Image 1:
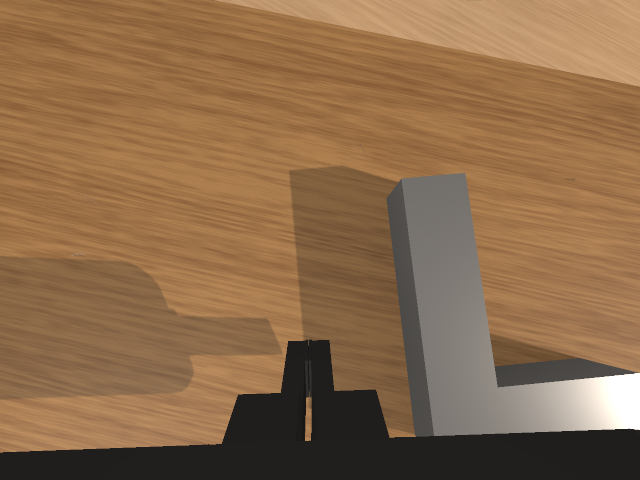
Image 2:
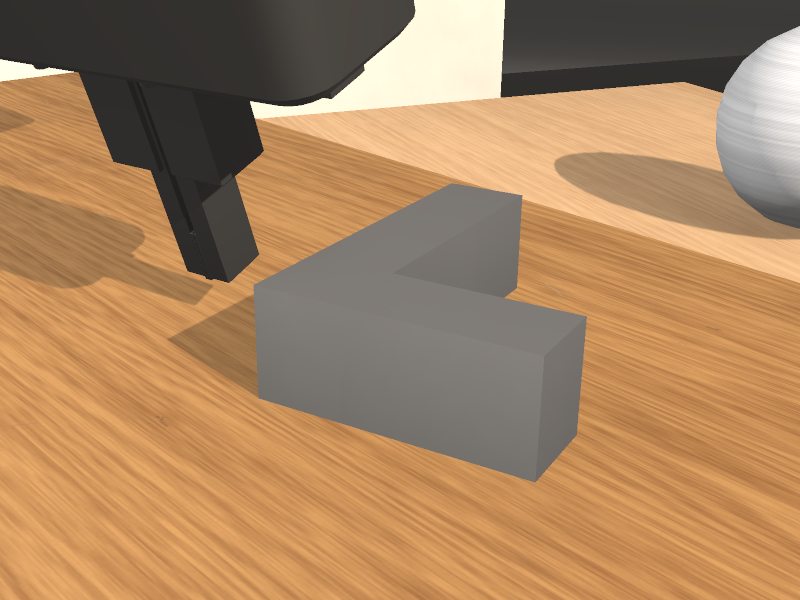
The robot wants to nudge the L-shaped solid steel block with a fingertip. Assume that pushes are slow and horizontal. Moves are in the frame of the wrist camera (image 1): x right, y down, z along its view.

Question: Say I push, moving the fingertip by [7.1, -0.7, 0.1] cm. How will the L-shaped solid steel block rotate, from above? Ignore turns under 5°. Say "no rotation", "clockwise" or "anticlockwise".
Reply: no rotation

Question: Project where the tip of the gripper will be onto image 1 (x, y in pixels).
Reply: [505, 336]

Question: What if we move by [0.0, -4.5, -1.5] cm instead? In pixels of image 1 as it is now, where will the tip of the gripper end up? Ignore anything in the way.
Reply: [308, 231]

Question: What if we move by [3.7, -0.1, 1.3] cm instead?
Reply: [405, 342]
